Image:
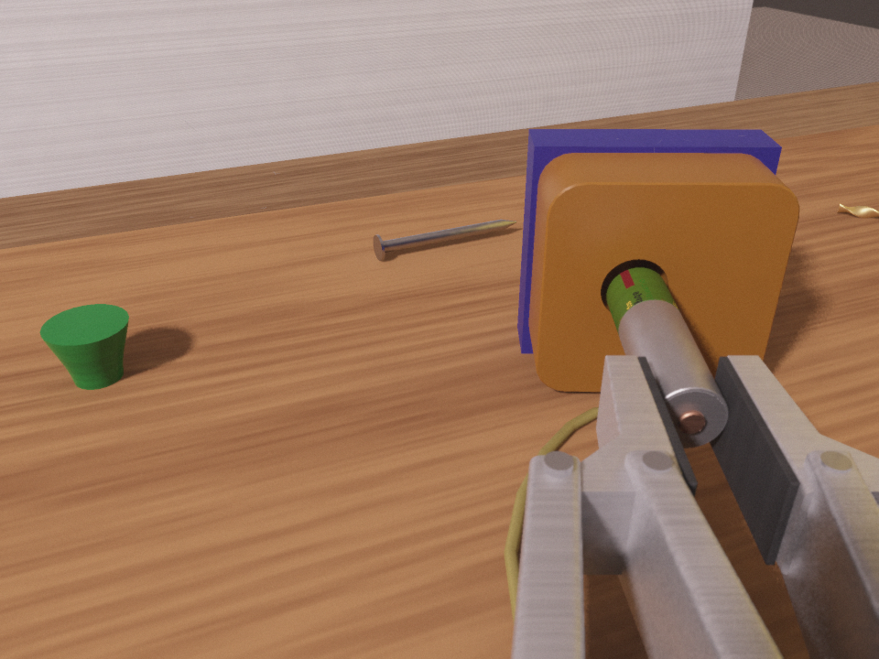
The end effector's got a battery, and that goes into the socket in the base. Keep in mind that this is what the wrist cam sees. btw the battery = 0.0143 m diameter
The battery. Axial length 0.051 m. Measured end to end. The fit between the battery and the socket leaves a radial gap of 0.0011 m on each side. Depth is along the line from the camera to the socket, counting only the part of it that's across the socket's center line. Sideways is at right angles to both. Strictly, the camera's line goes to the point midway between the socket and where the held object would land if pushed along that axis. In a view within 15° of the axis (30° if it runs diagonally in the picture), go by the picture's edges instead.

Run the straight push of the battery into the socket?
Yes. It's lined up and straight, so guide it straight in.
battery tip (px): (636, 293)
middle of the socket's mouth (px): (634, 289)
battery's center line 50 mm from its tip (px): (690, 420)
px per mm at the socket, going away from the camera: 3.5
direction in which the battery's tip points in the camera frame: [0.01, -0.51, 0.86]
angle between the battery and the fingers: 1°
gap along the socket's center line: 2.3 mm
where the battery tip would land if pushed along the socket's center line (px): (634, 289)
